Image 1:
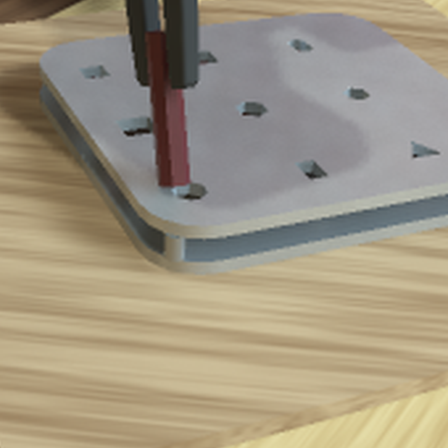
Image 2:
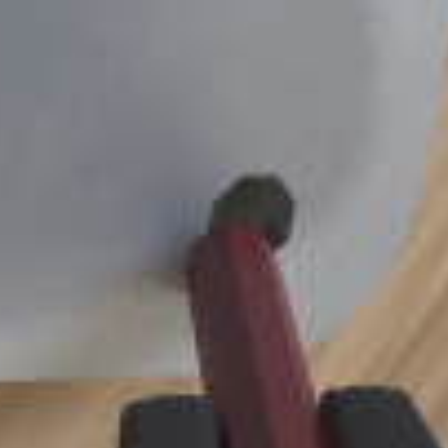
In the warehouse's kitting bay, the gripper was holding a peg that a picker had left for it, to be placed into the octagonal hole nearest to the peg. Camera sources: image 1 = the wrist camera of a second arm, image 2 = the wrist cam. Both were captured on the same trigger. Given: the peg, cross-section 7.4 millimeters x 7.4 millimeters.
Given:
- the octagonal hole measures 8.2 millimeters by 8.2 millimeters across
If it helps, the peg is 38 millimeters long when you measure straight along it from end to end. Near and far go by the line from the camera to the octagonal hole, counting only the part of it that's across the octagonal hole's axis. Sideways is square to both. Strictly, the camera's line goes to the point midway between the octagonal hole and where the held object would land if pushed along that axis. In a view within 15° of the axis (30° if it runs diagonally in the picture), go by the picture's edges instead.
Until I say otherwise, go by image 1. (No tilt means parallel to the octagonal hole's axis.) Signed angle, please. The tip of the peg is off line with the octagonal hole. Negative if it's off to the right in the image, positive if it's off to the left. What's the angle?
-8°

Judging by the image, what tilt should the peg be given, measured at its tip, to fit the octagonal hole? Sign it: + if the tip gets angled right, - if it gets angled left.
-8°

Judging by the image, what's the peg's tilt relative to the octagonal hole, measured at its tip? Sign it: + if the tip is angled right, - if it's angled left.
8°

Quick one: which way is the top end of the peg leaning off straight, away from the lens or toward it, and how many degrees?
Away from the lens, 20°

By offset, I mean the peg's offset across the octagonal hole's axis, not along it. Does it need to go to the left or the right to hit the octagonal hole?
right

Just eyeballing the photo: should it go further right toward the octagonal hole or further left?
It should go further right.
